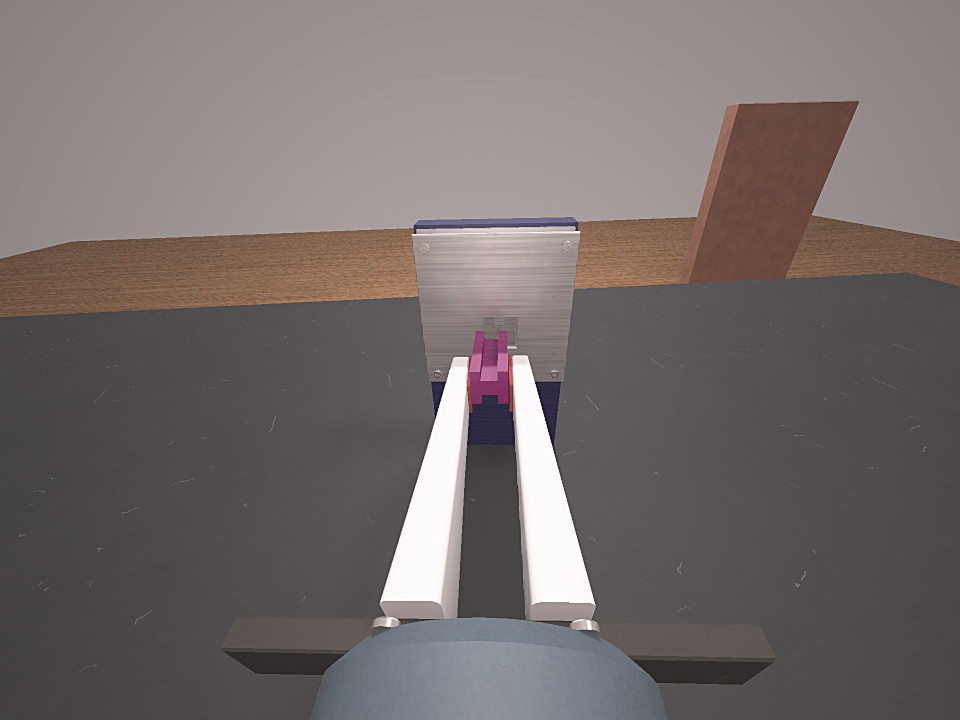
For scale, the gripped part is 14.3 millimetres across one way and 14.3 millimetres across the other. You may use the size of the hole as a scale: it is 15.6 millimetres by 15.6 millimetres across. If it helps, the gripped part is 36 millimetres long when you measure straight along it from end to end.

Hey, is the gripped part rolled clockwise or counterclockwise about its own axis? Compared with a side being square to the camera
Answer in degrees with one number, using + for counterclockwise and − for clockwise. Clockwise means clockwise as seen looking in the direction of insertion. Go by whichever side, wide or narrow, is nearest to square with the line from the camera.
5

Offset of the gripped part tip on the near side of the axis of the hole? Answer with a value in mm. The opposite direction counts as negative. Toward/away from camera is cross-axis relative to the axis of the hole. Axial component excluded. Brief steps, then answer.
Tip at (491, 344), hole at (500, 333)
Gap along the axis ≈ 12.4 mm
Pushed straight in, it lands at (492, 333)
Its miss has a component of 0.4 px to the near side
Scale that way ≈ 1.81 px/mm
Offset = 0.4 / 1.81 = 0.2 mm
=> 0.2

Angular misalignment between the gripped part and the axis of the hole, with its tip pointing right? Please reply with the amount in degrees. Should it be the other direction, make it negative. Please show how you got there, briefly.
Tip at (491, 344)
30 mm back along its center line: (489, 379)
If it were straight, that would be at (491, 380)
The difference has a component of 1.3 px left
At about 2.55 px/mm, that's 1.3 / 2.55 = 0.5 mm
Its back end leans asin(0.5 / 30) = 1° that way, so its tip points right
=> 1

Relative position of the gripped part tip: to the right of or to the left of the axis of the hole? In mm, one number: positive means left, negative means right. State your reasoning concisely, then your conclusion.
Tip at (491, 344), hole at (500, 333)
Gap along the axis ≈ 12.4 mm
Pushed straight in, it lands at (492, 333)
Its miss has a component of 7.9 px left
Scale that way ≈ 2.02 px/mm
Offset = 7.9 / 2.02 = 3.9 mm
=> 3.9

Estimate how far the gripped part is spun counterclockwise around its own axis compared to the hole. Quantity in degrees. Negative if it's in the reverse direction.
2

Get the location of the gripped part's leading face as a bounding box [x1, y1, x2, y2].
[475, 330, 507, 358]

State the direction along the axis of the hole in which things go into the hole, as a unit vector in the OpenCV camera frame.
[0.04, -0.51, 0.86]

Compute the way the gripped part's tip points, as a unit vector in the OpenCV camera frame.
[0.06, -0.49, 0.87]

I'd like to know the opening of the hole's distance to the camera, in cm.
17.7 cm

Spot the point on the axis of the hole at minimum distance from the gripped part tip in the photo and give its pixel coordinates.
(500, 345)

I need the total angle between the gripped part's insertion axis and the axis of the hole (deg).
2 degrees
